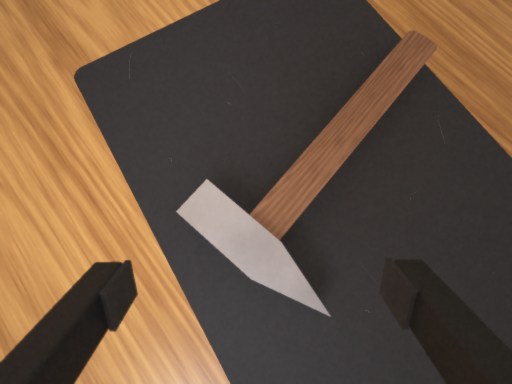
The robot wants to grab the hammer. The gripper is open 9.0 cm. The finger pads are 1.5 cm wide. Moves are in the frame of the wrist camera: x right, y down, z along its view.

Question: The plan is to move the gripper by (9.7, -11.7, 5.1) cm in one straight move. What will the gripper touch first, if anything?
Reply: Nothing

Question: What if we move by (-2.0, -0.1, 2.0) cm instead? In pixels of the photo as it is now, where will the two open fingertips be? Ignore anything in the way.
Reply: (109, 259) and (314, 258)
